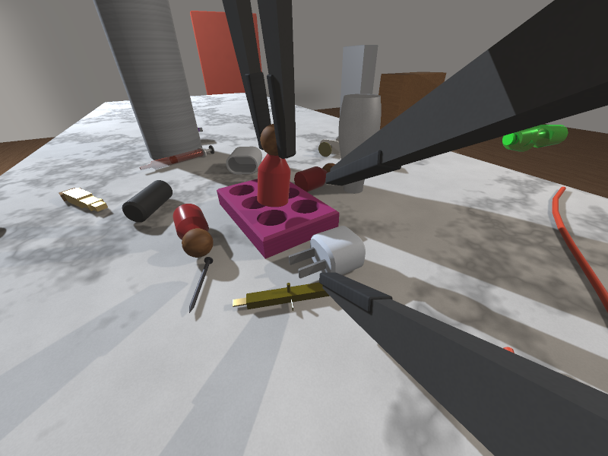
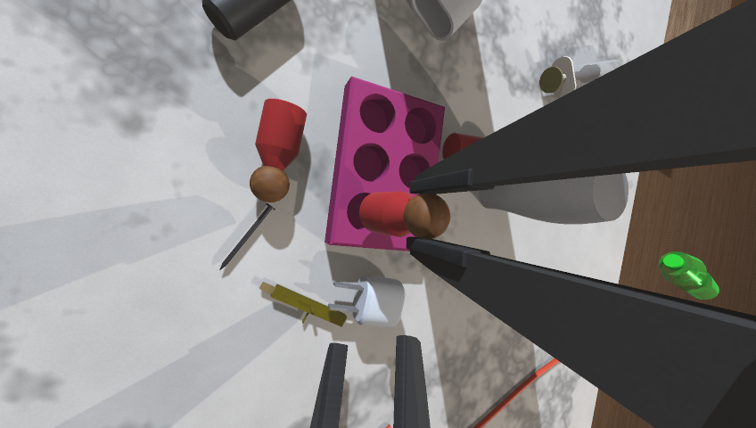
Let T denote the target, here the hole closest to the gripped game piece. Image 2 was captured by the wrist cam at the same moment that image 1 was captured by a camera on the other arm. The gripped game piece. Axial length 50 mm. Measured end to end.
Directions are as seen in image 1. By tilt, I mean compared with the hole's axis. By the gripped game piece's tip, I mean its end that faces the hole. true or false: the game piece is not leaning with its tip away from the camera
true
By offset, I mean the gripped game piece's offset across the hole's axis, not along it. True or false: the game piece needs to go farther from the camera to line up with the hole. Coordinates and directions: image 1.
False
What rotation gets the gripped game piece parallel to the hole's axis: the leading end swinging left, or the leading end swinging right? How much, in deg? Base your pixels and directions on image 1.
right, 8°
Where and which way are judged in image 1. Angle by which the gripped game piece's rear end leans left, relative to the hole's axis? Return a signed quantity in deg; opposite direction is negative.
-8
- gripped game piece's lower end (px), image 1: (272, 201)
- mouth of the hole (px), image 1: (272, 217)
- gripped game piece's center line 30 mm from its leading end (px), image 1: (275, 157)
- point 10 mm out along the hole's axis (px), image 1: (271, 205)
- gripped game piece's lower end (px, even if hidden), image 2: (376, 212)
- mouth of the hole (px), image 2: (365, 211)
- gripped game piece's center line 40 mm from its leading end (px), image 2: (426, 216)
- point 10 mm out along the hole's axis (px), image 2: (371, 212)
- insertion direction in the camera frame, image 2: [-0.40, -0.03, 0.92]
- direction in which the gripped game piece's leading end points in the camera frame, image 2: [-0.54, -0.04, 0.84]
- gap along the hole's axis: 12.4 mm
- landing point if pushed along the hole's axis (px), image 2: (368, 211)
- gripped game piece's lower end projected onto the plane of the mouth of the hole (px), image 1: (274, 216)
